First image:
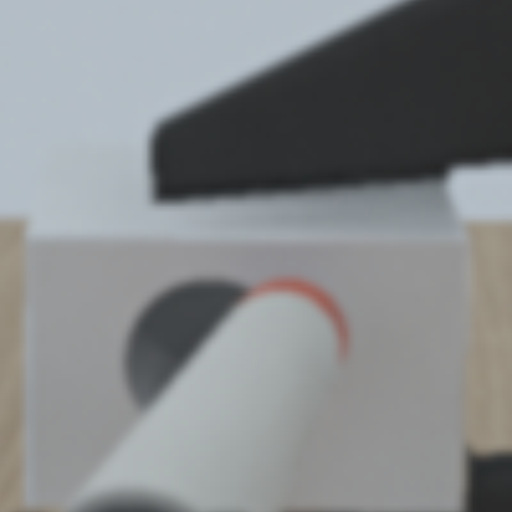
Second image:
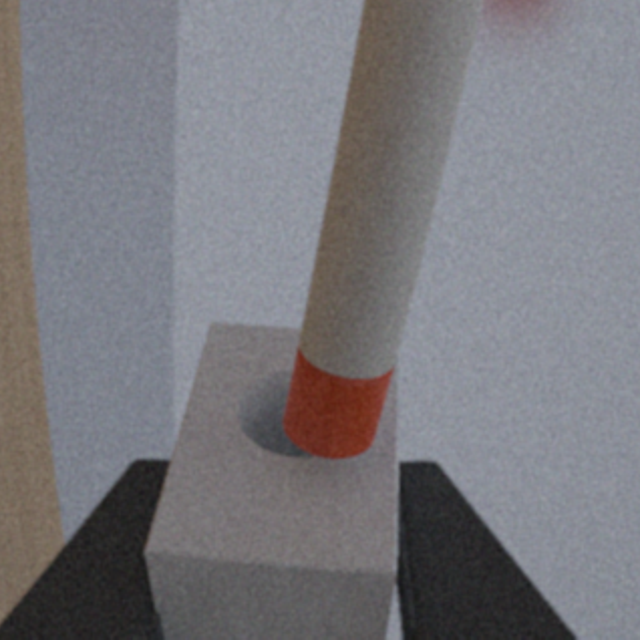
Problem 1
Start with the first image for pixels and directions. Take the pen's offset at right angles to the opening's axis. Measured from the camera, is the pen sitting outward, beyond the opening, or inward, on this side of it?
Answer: Inward
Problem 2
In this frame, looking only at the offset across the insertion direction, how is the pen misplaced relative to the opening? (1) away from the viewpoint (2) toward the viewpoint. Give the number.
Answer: 2
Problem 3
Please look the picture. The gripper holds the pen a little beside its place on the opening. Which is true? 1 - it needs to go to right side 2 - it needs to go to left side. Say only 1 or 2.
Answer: 2
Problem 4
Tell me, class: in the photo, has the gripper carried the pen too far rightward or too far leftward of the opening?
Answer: It has carried it too far rightward.
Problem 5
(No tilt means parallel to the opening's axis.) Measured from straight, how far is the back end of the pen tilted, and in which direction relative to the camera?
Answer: 9°, toward the camera
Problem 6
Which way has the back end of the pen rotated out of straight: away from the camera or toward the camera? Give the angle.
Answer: Toward the camera, 9°
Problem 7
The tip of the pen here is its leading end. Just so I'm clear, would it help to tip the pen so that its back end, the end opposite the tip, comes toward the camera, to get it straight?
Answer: No
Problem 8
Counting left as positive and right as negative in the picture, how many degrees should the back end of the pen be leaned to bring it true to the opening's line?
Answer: -6°
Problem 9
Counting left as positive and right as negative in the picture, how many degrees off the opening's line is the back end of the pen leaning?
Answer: 6°
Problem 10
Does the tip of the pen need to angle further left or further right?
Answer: Further left
